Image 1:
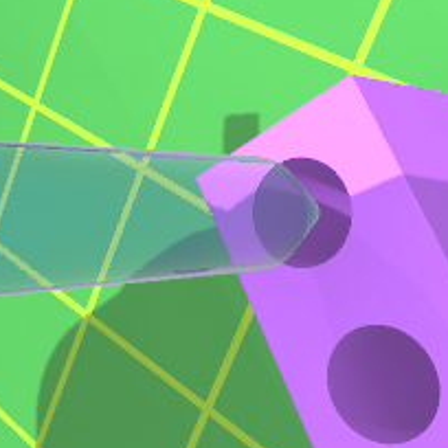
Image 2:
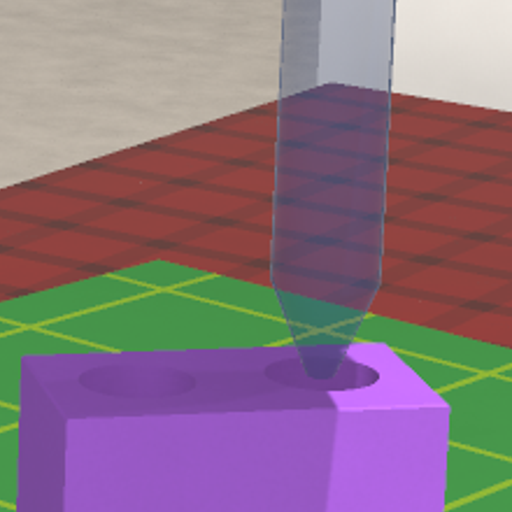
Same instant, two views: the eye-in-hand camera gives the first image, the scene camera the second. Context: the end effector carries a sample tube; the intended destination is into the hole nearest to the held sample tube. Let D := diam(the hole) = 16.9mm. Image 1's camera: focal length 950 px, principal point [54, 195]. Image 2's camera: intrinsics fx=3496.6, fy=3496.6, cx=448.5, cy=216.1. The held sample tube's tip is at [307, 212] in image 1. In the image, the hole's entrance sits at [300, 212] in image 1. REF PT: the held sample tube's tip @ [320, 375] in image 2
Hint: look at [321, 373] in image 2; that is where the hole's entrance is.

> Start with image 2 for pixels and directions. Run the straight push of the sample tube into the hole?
No. Move the sample tube 0.1 cm farther from the camera. Then slide it straight in.
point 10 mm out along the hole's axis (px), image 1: [264, 213]
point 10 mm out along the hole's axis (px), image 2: [325, 307]
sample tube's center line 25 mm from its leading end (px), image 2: [328, 208]
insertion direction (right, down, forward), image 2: [-0.06, 0.97, 0.24]
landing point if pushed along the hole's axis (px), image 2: [320, 376]
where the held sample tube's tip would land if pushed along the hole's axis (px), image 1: [308, 212]
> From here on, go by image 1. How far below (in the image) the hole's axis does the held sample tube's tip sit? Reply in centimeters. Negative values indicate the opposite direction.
0.0
